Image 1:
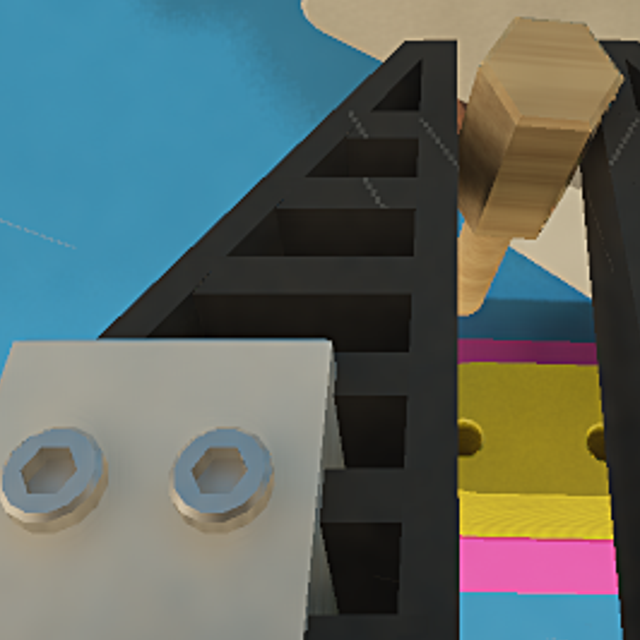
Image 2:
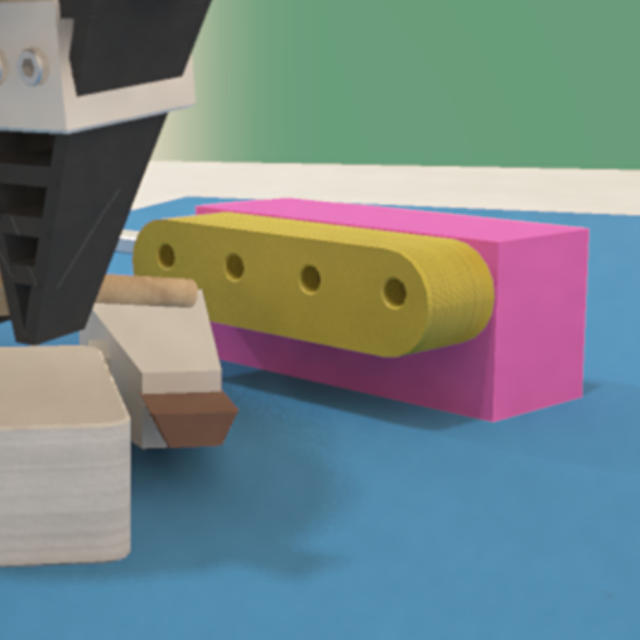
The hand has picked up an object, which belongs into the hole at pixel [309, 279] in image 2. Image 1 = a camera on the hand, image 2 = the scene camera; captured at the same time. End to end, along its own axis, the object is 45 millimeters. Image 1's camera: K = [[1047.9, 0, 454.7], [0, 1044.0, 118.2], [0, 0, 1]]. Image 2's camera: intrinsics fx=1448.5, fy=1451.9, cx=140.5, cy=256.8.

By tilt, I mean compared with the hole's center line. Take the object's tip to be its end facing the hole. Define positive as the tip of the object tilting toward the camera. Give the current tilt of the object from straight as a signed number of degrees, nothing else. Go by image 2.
2

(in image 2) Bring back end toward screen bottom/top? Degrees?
Toward screen bottom, 9°

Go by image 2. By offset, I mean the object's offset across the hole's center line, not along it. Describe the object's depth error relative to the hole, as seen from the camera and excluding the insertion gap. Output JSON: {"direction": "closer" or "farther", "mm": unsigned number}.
{"direction": "closer", "mm": 26.8}

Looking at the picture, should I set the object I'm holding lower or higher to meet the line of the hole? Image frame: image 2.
lower
